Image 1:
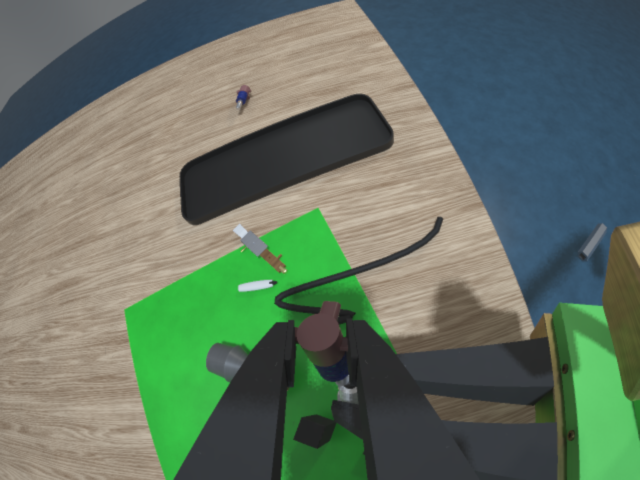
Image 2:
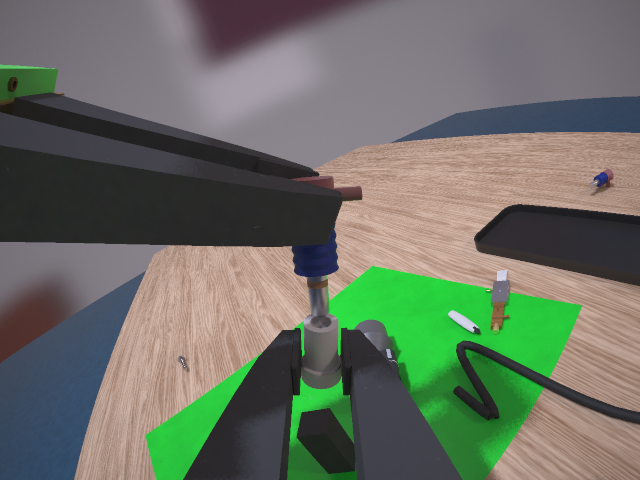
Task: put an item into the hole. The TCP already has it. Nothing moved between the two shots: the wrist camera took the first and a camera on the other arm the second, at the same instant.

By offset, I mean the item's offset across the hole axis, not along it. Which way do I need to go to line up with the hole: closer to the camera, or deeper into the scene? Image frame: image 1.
Closer to the camera.

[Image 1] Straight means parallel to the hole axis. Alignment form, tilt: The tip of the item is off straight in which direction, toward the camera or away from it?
The tip is off straight by 1.8° away from the camera.

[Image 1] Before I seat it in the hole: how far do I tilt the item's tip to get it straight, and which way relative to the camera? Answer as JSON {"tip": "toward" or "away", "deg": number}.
{"tip": "toward", "deg": 1.8}
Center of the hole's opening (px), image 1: (350, 382)
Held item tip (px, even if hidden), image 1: (342, 380)
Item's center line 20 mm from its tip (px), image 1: (332, 361)
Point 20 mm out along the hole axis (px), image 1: (347, 361)
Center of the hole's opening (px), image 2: (320, 322)
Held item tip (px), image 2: (320, 313)
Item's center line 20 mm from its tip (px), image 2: (315, 255)
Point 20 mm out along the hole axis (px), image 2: (320, 265)
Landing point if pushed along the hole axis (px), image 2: (320, 315)
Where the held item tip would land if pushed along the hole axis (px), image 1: (342, 381)

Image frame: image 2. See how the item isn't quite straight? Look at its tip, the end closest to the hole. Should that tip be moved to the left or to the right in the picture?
Left

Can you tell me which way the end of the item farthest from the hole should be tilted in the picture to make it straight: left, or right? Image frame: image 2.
Right

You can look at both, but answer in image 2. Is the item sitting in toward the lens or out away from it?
out

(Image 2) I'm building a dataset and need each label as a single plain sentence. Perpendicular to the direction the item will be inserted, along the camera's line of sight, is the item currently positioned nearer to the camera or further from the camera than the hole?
It is positioned further from the camera.
